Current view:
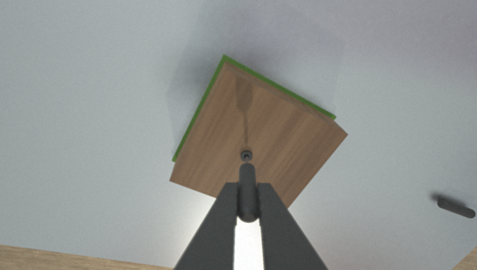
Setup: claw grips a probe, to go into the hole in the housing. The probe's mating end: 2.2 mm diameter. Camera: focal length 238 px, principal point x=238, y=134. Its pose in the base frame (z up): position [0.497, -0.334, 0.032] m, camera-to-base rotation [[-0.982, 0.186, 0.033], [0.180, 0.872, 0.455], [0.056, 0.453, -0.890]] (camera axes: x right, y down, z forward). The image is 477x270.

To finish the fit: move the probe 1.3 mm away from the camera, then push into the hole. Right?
No. Tilt the probe's rear end 4 degrees right and 4 degrees away from the camera, pivoting on its tip. Then make that move, and slide it straight in.
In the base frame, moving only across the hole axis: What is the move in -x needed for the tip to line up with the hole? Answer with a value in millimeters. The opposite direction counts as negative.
-0.3
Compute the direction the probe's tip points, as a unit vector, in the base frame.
[-0.06, 0.06, -1.00]
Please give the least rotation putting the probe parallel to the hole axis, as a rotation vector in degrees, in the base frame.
[-4, -4, 0]
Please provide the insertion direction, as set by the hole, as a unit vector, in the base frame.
[0.00, 0.00, -1.00]
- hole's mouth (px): x=246, y=156
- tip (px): x=246, y=155
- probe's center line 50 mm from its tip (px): x=248, y=213
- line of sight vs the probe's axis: 29 degrees
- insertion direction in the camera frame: [-0.06, -0.45, 0.89]
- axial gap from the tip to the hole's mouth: 1.0 mm
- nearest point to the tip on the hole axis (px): x=246, y=157
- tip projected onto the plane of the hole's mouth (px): x=246, y=154
